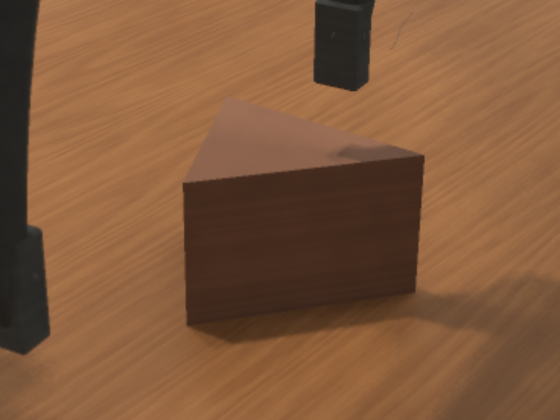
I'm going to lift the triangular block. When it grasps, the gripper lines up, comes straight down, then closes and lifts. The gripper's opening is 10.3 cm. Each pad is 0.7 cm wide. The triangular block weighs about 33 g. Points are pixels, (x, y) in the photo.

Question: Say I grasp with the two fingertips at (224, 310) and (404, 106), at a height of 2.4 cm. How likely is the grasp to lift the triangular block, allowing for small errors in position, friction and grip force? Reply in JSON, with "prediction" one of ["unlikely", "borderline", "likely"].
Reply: {"prediction": "borderline"}
